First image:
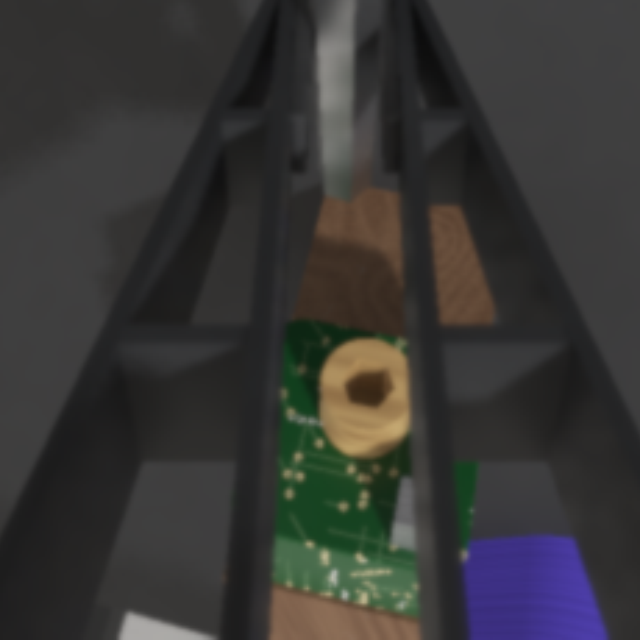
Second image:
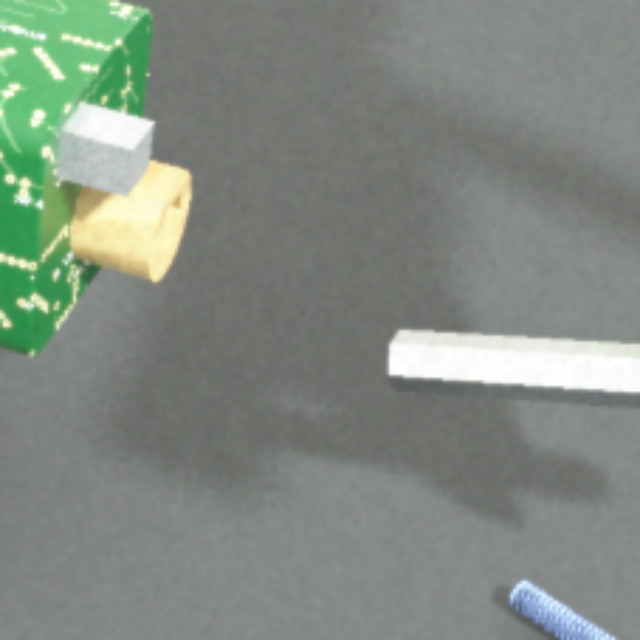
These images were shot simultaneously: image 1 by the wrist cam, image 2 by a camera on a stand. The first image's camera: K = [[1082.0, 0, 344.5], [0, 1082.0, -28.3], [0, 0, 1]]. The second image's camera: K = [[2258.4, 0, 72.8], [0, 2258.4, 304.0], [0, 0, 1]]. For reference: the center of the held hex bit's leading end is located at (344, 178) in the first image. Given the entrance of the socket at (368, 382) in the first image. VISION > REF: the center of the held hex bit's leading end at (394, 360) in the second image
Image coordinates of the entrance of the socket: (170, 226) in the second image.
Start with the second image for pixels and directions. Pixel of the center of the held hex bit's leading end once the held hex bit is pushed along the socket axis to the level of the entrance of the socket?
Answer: (178, 296)
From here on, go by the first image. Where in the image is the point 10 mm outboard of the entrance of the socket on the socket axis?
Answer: (371, 350)
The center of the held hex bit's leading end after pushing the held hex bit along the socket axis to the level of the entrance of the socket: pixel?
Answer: (339, 282)
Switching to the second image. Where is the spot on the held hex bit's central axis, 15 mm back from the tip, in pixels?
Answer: (516, 368)
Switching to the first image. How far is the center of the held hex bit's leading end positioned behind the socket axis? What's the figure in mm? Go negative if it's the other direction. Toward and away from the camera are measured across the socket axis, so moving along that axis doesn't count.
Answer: +15.7
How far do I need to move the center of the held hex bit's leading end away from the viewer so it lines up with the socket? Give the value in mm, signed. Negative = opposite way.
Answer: -15.7
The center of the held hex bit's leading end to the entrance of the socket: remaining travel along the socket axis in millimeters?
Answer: 27.7 mm
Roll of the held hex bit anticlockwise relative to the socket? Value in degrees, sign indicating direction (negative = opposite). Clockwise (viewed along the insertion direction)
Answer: -5
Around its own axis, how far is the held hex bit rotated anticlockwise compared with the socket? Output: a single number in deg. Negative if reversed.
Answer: -5
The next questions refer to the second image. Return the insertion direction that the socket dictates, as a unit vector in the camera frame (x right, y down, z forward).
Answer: [-0.92, -0.28, 0.26]
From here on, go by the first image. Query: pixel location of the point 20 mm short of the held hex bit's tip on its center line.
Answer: (344, 124)
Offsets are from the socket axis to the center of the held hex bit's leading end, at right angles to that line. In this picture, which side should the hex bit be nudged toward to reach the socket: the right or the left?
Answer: It should be nudged toward the right.
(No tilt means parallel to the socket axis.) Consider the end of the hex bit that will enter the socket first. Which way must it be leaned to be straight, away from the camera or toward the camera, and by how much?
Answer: Toward the camera, 16°
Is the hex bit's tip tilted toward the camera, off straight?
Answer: No.
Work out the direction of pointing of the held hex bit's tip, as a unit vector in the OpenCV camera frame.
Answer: [0.00, 0.49, 0.87]
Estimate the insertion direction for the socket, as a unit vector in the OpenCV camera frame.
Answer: [-0.03, 0.72, 0.70]
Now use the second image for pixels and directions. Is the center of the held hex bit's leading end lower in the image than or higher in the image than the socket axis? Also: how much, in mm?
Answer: Lower, 7.9 mm
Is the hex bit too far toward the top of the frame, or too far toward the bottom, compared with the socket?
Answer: Too far toward the bottom
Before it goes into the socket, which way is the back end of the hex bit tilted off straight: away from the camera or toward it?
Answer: The back end is tilted 11° toward the camera.
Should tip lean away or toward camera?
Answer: toward
